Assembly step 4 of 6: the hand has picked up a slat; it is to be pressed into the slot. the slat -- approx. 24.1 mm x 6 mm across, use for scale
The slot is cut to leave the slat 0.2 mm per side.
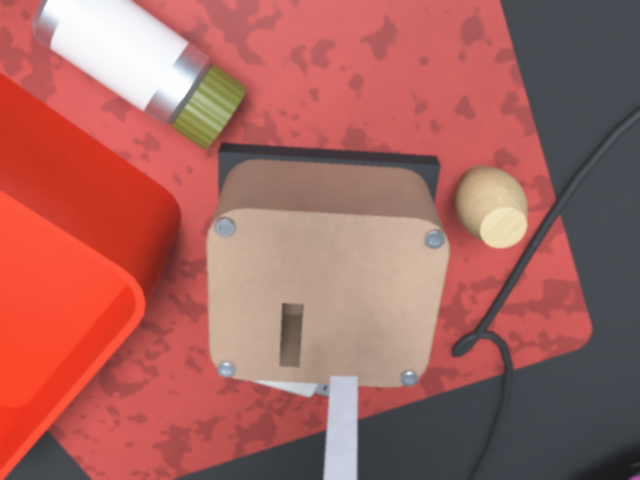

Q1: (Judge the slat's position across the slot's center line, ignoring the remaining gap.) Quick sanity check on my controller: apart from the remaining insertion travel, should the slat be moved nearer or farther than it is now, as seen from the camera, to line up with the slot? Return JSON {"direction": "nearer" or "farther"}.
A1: {"direction": "farther"}
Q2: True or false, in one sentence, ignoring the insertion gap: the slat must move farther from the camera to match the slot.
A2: True, it must move farther from the camera.
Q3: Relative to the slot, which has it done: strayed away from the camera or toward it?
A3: toward
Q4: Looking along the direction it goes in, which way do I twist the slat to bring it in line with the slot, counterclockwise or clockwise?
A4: Twist it 5° clockwise.
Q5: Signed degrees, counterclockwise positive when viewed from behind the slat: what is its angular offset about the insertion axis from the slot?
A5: +5
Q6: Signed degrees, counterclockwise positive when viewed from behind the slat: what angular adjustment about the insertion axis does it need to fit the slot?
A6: -5
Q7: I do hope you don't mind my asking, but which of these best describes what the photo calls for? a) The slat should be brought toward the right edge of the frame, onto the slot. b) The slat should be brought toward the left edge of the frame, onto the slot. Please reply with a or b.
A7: b
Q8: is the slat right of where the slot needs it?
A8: yes
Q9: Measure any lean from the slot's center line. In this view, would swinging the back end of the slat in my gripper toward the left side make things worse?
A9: Yes
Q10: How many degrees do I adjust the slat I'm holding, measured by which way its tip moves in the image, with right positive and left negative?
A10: -4°
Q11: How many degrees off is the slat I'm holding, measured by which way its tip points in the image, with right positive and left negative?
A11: 4°
